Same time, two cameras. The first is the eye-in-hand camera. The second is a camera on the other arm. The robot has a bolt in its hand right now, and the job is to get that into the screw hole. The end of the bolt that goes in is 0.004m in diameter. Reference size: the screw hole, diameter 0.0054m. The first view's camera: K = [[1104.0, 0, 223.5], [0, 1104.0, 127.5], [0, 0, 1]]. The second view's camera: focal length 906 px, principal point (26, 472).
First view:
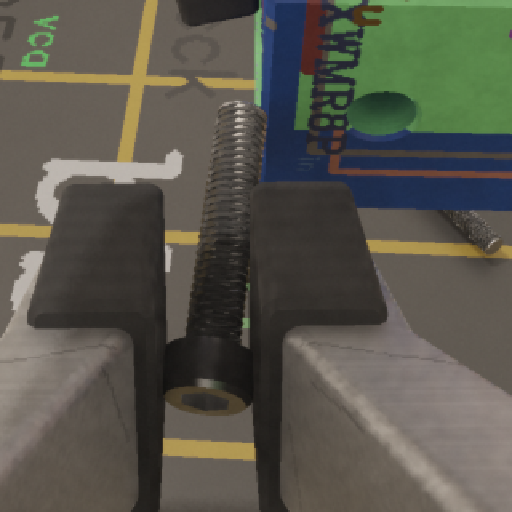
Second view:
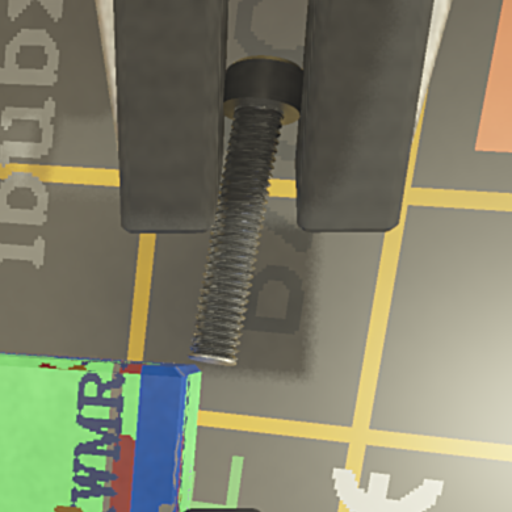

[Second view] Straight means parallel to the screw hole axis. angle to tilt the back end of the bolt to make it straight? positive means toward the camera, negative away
+5°
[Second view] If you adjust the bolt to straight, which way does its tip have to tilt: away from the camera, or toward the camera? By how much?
Away from the camera, 5 degrees
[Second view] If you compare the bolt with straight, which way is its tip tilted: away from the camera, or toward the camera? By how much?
Toward the camera, 5 degrees
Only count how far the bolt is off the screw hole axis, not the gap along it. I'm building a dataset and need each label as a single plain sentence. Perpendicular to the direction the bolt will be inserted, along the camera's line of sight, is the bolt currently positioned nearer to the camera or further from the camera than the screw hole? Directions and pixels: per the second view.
It is positioned nearer to the camera.
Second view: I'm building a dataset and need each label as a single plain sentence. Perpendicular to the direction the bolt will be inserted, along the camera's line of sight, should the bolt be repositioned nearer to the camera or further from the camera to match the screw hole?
It should be repositioned further from the camera.
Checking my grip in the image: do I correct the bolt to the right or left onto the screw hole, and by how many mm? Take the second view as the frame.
Left, 10.7 mm
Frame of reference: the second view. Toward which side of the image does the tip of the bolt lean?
Left
